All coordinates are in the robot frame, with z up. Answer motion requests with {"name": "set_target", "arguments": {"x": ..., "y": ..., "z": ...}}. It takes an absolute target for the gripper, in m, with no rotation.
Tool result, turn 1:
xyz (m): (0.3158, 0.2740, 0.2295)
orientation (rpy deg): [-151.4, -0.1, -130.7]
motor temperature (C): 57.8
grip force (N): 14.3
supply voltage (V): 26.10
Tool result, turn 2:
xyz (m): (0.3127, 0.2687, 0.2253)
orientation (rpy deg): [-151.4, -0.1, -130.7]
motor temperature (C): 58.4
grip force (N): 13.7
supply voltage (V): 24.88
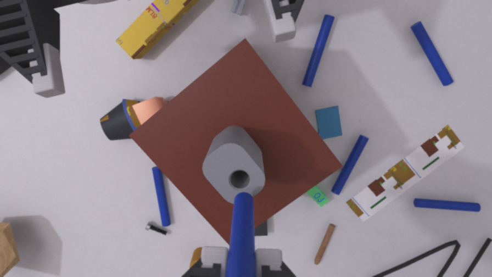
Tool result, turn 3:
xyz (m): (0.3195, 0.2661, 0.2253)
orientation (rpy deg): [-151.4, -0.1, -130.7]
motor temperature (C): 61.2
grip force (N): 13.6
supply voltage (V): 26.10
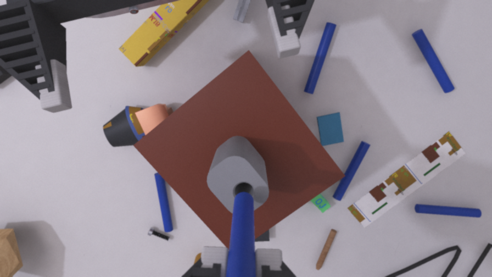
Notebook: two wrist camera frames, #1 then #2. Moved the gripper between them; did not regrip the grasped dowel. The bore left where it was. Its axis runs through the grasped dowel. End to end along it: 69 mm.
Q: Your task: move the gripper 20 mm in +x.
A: {"name": "set_target", "arguments": {"x": 0.3395, "y": 0.2661, "z": 0.2253}}
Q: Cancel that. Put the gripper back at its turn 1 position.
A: {"name": "set_target", "arguments": {"x": 0.3158, "y": 0.2740, "z": 0.2295}}
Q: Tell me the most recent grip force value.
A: 13.6 N
